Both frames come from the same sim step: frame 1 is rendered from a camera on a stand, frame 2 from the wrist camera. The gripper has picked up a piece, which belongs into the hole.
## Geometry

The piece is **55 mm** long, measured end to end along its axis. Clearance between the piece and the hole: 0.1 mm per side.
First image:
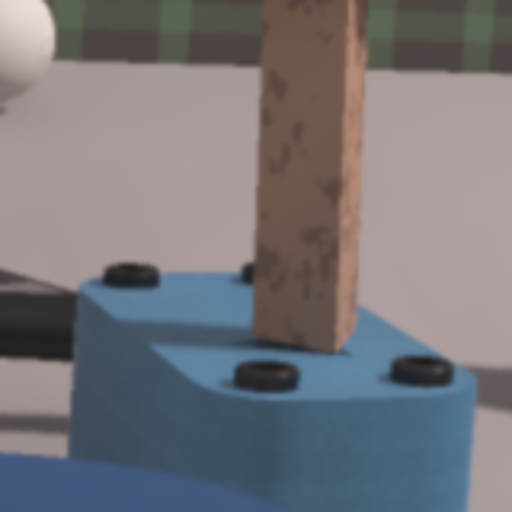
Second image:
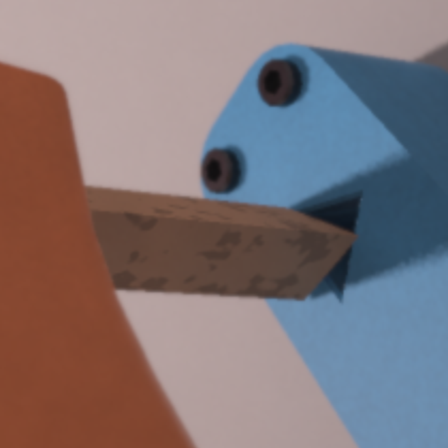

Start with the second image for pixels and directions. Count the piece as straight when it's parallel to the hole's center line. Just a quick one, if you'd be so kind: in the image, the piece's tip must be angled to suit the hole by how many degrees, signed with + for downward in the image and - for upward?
-2°

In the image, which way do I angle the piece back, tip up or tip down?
Tip up

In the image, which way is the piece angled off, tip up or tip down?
Tip down

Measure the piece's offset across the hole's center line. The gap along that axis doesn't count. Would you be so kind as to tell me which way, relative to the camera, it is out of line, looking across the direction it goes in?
Away from the camera

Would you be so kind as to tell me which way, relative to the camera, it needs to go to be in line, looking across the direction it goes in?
Toward the camera

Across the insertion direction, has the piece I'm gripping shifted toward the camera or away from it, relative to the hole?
It has shifted away from the camera.

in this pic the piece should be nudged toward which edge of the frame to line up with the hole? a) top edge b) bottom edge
a

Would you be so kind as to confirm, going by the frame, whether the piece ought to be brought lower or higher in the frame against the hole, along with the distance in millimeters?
Higher, 1.2 mm

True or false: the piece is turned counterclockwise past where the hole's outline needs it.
False
